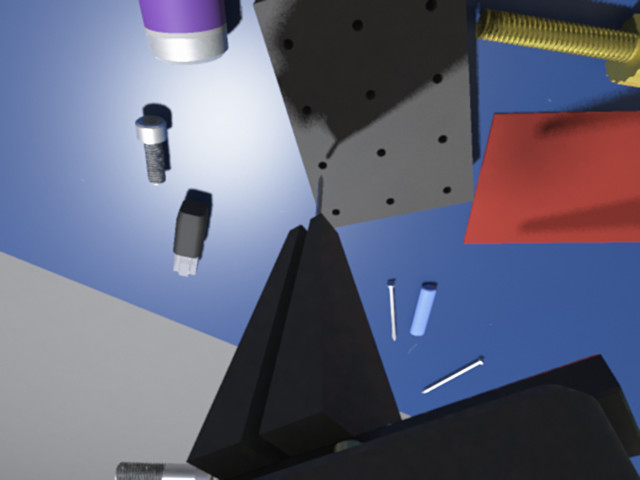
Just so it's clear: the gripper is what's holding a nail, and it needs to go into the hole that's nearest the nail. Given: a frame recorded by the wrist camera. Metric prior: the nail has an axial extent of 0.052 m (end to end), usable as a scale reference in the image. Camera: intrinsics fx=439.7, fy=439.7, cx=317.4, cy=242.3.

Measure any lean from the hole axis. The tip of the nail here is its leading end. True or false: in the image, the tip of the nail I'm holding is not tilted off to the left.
True
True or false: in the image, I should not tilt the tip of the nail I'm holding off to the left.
False
